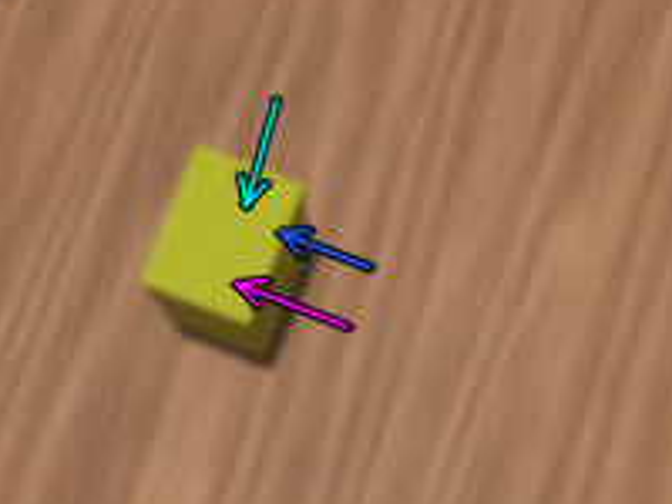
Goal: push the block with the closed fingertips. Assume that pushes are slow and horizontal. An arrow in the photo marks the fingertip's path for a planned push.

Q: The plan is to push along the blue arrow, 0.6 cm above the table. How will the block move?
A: It slides, and turns counterclockwise by about 45° (seen from above).
